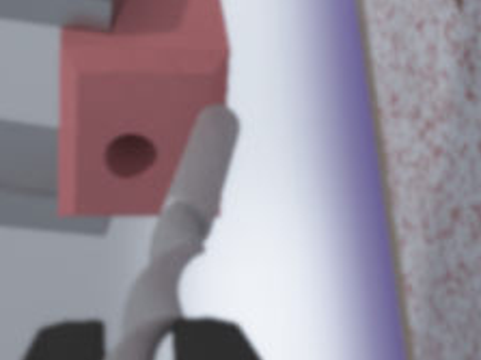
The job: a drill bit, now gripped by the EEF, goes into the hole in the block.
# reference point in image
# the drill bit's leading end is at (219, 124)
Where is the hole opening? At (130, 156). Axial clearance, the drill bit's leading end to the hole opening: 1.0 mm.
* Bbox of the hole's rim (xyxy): [104, 133, 157, 179]
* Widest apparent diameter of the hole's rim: 54 px
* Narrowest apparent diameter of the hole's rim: 46 px
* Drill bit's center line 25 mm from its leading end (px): (188, 214)
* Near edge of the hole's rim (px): (128, 133)
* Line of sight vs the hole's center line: 35°
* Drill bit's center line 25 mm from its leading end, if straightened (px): (242, 275)
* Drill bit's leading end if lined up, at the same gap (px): (131, 162)
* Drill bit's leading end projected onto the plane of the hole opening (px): (218, 119)
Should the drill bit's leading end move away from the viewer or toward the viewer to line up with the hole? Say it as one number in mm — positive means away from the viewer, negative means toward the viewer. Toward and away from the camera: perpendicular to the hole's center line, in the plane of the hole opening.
+3.9
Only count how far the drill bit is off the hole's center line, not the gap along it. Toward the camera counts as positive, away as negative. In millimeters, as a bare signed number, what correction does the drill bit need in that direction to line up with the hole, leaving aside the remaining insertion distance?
-3.9
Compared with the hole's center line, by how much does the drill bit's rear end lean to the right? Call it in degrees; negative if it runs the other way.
-11
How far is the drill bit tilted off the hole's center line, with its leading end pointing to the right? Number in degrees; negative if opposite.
+11
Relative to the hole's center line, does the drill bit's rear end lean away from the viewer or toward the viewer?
Toward
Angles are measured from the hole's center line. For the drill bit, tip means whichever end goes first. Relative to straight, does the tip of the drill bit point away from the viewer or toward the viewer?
away
